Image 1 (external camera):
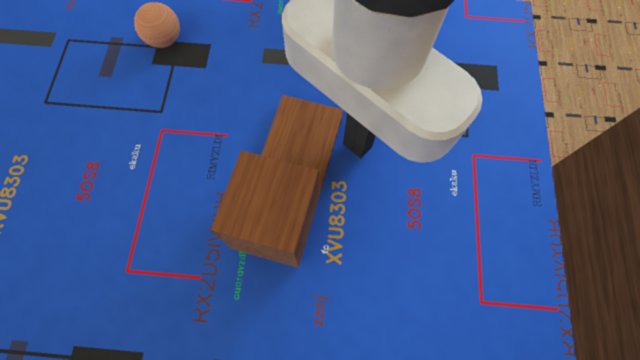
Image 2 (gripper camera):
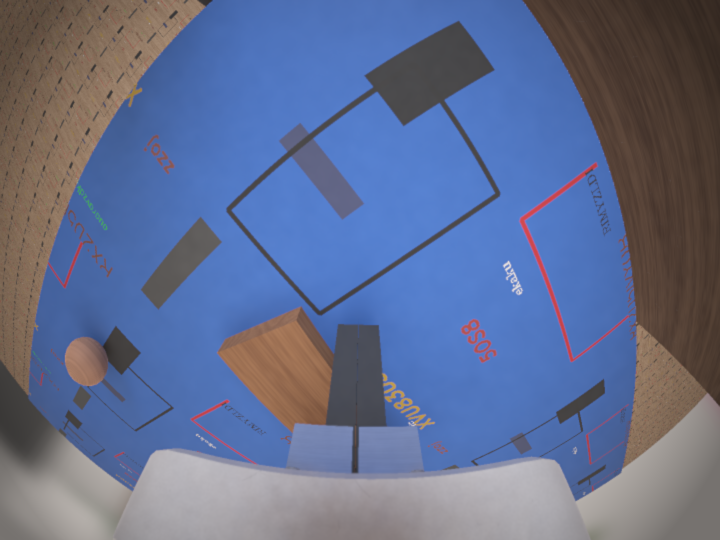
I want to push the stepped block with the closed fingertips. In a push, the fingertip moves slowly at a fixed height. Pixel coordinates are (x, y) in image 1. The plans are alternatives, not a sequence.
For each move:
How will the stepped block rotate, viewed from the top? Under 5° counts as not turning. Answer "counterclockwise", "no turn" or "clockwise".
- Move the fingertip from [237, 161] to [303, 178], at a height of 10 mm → clockwise
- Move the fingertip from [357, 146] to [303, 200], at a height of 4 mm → counterclockwise
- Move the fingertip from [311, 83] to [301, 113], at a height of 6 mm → no turn
